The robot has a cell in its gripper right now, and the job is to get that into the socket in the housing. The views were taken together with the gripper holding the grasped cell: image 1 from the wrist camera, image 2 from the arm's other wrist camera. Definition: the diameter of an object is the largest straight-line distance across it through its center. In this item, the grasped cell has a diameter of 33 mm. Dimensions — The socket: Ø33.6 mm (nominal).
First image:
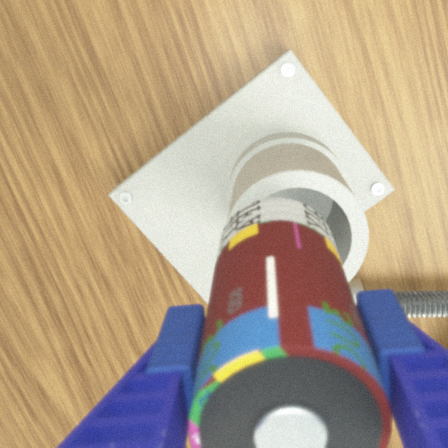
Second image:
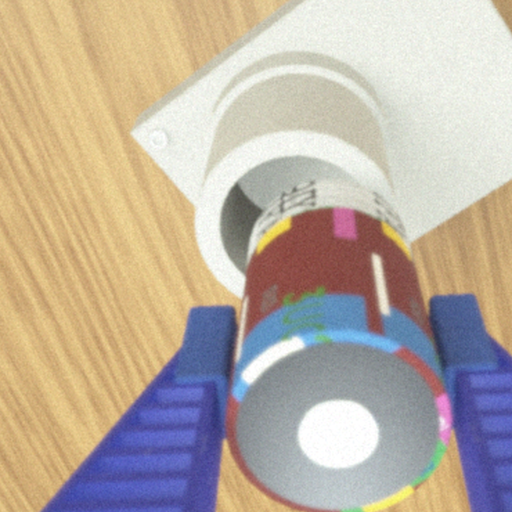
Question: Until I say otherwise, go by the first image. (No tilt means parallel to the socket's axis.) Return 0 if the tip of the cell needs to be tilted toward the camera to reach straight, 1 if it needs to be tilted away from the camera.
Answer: 1
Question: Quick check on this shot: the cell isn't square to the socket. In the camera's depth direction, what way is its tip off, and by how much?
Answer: Toward the camera, 3°
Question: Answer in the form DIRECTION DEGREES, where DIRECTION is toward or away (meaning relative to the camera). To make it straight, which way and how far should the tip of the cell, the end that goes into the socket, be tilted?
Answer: away 3
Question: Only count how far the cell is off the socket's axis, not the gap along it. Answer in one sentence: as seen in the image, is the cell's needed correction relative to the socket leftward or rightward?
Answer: Its needed correction is rightward.
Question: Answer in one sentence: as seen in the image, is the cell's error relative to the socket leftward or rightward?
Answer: Its error is leftward.
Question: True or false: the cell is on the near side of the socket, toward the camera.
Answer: True
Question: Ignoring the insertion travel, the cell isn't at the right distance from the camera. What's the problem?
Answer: It's too close to the camera.
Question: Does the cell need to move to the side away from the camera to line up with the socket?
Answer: Yes
